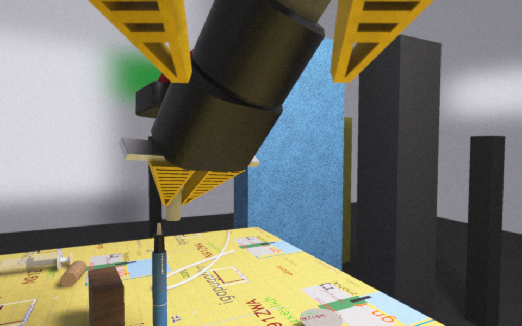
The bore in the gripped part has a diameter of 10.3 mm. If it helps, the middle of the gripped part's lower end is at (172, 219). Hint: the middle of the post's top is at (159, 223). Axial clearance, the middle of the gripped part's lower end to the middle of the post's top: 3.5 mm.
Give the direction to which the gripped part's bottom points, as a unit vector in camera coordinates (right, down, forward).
[-0.06, 1.00, 0.00]
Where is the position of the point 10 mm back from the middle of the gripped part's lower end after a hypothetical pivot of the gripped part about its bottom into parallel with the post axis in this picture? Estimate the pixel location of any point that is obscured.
(172, 207)
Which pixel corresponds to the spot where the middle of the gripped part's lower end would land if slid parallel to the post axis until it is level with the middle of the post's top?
(172, 223)
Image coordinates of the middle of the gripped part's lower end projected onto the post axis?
(159, 218)
